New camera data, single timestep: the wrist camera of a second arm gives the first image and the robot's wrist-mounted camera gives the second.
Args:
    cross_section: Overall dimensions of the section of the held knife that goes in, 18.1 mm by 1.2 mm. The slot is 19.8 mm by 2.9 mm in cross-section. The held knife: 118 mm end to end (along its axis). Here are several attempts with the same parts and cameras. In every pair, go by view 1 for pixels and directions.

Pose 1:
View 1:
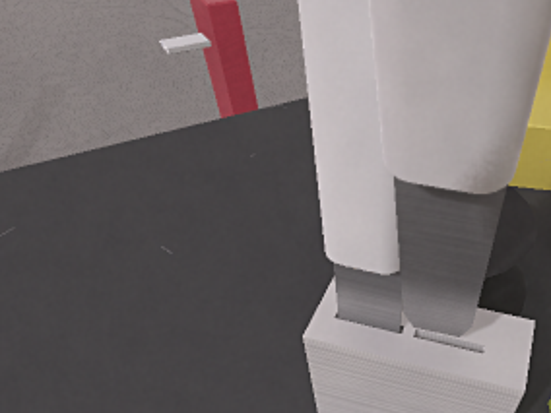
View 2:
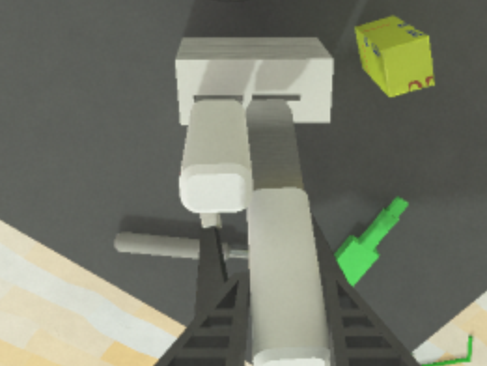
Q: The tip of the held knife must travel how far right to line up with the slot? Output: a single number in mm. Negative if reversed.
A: 4
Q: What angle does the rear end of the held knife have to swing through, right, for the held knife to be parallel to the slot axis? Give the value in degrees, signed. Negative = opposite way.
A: 2
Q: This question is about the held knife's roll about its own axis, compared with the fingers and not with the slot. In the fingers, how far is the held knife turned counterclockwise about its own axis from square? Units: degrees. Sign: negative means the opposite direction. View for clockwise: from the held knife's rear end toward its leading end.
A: -1
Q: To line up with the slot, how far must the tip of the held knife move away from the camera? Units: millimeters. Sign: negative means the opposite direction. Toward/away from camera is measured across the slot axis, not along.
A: 0
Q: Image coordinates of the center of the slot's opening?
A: (449, 341)
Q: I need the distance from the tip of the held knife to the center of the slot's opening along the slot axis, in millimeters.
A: 3 mm

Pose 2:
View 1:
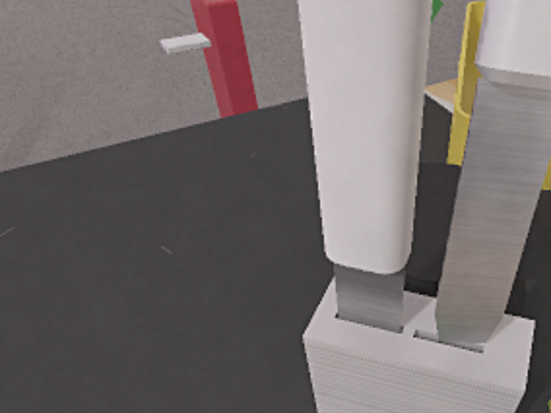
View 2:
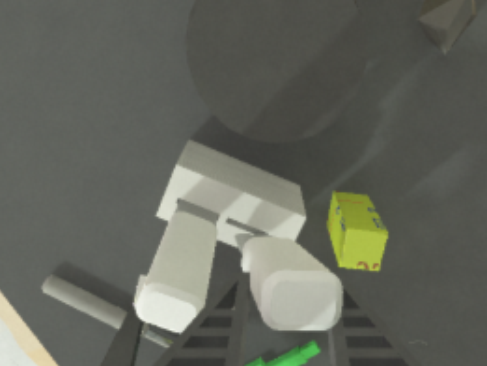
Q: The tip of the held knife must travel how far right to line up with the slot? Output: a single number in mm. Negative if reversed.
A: -4
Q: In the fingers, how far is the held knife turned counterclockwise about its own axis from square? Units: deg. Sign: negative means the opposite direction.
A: -4
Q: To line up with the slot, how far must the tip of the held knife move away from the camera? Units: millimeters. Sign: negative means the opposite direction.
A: 1
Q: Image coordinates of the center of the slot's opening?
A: (449, 341)
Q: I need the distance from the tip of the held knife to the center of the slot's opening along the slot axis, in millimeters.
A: 2 mm

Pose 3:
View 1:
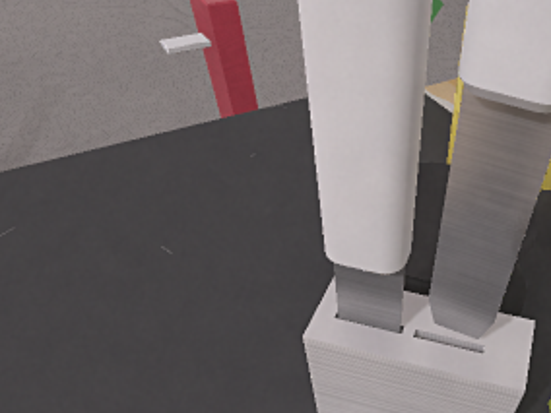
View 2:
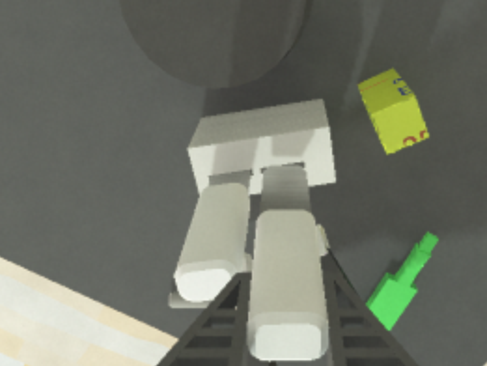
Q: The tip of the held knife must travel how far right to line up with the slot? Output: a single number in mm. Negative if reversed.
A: -1
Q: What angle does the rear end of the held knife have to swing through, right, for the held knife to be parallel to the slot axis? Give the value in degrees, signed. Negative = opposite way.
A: -1
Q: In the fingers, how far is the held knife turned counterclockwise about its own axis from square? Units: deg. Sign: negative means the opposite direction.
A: 0
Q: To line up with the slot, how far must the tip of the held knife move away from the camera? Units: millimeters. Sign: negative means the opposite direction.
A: -2
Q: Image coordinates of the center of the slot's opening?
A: (449, 341)
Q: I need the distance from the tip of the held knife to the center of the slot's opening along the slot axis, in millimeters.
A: 3 mm

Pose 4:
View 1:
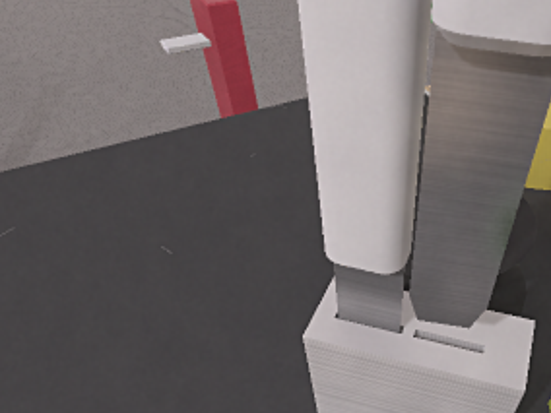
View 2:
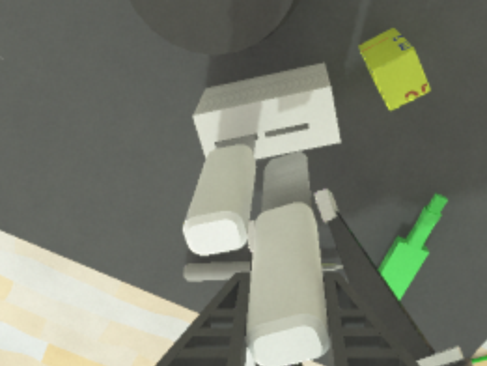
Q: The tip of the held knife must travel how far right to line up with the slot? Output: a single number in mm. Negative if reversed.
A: 2
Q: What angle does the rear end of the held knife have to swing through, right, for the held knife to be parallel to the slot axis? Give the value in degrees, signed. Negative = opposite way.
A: 0
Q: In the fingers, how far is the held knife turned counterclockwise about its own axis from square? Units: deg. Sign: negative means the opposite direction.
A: 18
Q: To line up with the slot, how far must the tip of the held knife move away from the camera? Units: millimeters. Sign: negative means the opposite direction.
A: 6
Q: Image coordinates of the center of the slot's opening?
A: (449, 341)
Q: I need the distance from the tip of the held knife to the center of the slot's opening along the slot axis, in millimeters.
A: 13 mm
